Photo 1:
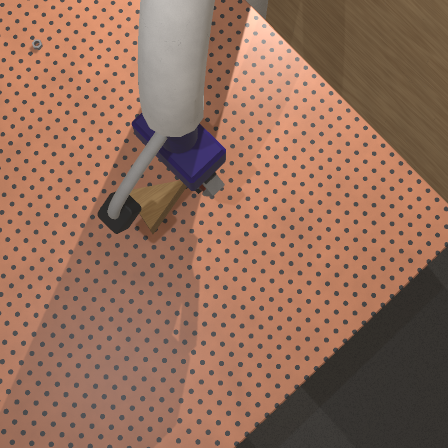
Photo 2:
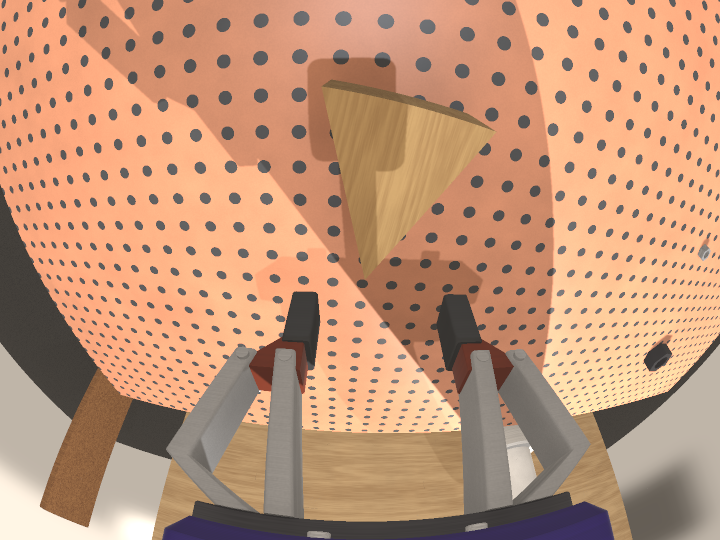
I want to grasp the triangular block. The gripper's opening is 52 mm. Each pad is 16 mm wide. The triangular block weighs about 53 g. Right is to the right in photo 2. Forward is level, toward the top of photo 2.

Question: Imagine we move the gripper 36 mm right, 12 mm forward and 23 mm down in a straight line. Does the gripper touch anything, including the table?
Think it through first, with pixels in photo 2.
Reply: Path of the gripper's tip: (380, 309) to (454, 256)
Height above the table: 50 mm to 27 mm
After 28 mm, a finger hits the triangular block at (364, 279).
Answer: Yes
